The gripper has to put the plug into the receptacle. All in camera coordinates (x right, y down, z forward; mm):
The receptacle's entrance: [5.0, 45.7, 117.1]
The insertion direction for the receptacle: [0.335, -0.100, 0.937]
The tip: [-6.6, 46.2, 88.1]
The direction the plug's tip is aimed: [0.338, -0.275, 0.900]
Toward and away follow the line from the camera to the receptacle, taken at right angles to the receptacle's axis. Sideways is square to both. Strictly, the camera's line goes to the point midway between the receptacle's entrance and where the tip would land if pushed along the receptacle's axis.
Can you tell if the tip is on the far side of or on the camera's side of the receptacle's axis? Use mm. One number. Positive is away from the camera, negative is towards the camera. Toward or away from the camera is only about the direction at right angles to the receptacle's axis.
-1.6

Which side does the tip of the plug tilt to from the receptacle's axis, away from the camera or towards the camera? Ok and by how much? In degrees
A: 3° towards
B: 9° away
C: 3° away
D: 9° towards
D

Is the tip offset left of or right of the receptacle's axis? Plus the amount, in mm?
2.4 mm left
